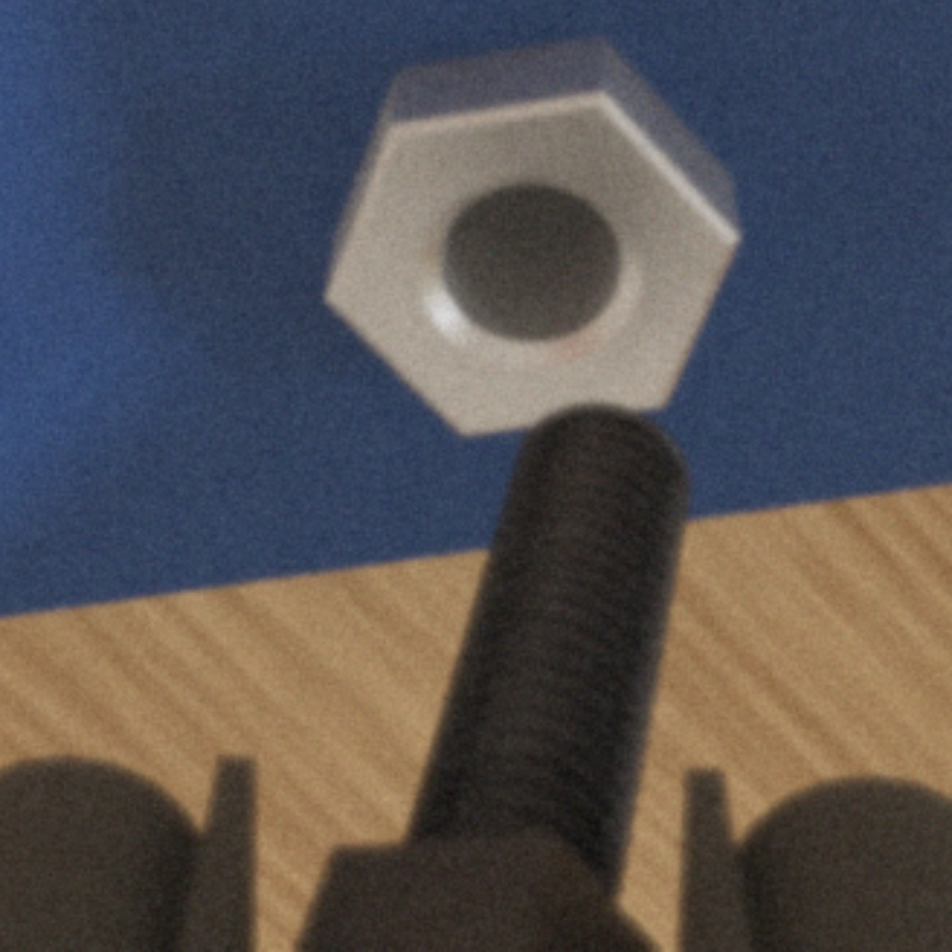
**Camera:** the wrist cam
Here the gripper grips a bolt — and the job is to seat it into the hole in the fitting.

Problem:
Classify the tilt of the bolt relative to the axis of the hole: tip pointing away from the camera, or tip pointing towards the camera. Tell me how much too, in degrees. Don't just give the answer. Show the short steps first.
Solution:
If it were straight, the bolt would be seen about 35° from end-on
It's seen about 34° from end-on
Its rear end leans 35 - 34 = 1° towards the camera, so its tip points away from the camera
=> Away, 1 degree
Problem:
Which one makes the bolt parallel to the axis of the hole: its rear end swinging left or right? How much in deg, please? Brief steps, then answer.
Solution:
Tip at [603, 476]
20 mm back along its center line: [531, 783]
If it were straight, that would be at [611, 804]
The difference has a component of 80.0 px left
At about 27.75 px/mm, that's 80.0 / 27.75 = 2.9 mm
Its rear end leans asin(2.9 / 20) = 8° that way, so its tip points right
=> Right, 8 degrees
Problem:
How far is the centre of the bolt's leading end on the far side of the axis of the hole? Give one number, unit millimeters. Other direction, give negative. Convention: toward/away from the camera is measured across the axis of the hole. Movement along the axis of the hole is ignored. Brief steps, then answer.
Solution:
Tip at [603, 476], hole at [530, 274]
Gap along the axis ≈ 8.3 mm
Pushed straight in, it lands at [601, 371]
Its miss has a component of 96.9 px away from the camera
Scale that way ≈ 18.66 px/mm
Offset = 96.9 / 18.66 = 5.2 mm
=> 5.2
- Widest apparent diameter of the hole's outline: 184 px
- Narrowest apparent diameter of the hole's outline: 159 px
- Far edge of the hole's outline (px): [531, 353]
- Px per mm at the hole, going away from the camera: 19.0
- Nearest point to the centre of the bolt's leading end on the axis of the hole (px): [528, 374]
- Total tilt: 9 degrees
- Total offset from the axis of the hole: 6.1 mm
